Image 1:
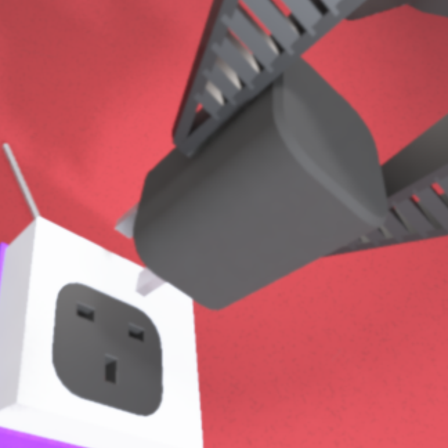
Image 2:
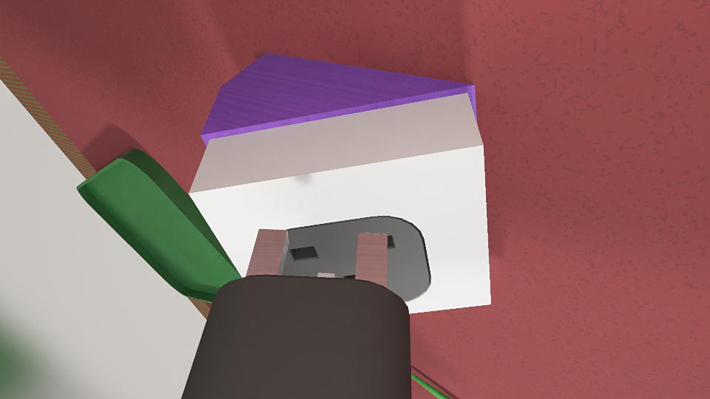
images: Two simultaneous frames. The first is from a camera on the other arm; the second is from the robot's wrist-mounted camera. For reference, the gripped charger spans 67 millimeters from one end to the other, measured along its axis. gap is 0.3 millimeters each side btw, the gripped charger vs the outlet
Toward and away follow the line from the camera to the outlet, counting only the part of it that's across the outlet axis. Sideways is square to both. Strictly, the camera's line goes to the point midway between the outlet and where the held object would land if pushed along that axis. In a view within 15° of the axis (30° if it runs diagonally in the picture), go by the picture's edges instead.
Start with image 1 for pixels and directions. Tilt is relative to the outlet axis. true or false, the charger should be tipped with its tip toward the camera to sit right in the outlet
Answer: true
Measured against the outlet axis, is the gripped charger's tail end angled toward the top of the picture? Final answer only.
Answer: Yes
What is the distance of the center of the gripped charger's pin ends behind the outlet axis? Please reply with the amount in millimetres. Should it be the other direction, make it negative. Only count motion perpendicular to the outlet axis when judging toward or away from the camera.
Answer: 15.6
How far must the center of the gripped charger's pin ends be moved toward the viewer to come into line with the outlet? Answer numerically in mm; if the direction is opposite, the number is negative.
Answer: 15.6
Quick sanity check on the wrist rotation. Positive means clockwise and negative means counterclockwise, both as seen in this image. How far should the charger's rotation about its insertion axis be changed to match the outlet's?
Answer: -12°
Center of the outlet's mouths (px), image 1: (112, 348)
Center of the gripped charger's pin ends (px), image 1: (143, 268)
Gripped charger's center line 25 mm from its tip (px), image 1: (199, 228)
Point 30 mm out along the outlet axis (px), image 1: (179, 313)
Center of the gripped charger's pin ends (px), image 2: (325, 262)
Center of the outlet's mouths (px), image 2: (349, 269)
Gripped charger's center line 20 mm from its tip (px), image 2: (315, 339)
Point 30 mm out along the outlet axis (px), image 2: (346, 366)
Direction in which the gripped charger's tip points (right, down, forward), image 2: [0.06, -0.70, 0.71]
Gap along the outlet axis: 15.6 mm
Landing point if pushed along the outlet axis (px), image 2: (329, 215)
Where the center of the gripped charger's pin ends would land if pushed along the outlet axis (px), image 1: (113, 288)
